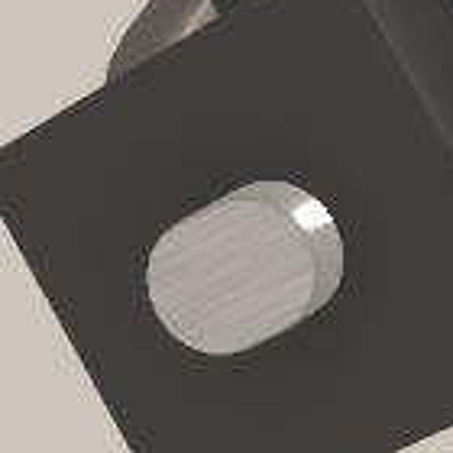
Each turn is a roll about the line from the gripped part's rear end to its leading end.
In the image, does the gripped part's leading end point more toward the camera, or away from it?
toward
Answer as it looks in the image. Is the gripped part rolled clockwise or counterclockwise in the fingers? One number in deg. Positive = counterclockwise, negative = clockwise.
+10
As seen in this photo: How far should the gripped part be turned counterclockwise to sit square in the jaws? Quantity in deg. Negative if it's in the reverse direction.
-10
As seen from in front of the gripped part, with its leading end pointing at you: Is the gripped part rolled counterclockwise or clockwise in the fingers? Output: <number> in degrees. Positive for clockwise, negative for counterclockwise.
-10
